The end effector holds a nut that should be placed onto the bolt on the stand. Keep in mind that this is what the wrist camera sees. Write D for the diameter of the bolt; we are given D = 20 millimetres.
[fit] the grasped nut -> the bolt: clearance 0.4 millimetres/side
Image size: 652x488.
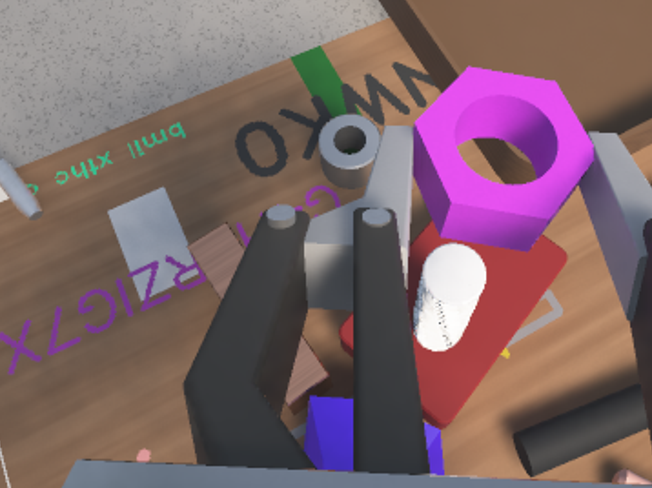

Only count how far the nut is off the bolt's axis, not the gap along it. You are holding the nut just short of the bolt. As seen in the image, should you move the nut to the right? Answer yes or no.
No
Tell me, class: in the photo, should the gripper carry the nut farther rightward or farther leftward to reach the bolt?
It should carry it farther leftward.
